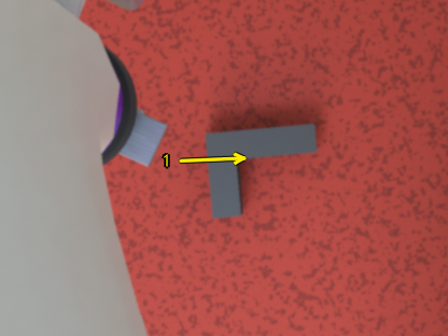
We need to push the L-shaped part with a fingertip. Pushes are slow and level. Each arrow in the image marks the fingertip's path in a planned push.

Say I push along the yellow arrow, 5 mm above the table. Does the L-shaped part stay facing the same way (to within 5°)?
Yes.
